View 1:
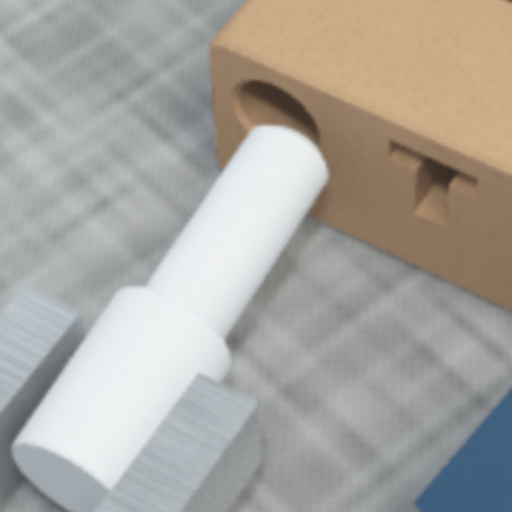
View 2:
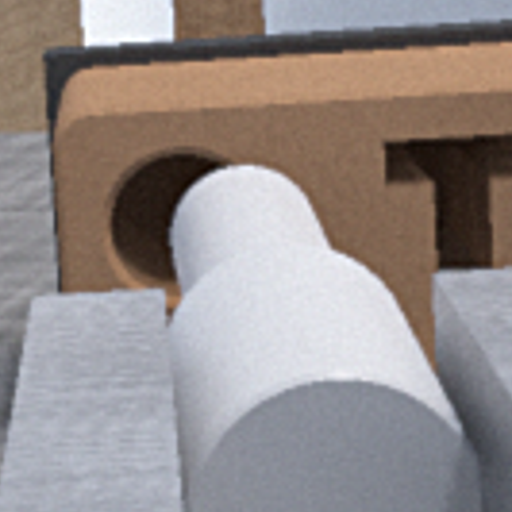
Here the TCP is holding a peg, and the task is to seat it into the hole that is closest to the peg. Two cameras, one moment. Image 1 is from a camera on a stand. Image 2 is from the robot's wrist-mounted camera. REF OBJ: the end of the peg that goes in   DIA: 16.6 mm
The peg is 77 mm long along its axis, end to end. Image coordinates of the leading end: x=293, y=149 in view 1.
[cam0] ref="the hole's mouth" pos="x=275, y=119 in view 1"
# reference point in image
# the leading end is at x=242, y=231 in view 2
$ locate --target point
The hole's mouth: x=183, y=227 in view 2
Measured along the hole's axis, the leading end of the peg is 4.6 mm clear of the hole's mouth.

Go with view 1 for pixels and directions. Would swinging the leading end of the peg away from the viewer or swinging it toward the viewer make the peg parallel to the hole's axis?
away
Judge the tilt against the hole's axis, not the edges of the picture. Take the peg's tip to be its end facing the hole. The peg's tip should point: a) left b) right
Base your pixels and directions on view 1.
b
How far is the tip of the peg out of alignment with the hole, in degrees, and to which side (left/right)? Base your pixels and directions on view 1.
3.7 degrees, left
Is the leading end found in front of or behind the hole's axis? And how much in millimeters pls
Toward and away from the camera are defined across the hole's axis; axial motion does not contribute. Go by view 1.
2.8 mm in front
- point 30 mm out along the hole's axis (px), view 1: x=187, y=230
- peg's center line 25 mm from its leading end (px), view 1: x=225, y=252
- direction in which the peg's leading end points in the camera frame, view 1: [0.51, -0.72, 0.47]
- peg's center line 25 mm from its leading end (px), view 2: x=265, y=301
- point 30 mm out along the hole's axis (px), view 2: x=192, y=288
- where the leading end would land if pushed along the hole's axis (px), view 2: x=240, y=223
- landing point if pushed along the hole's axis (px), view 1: x=306, y=132
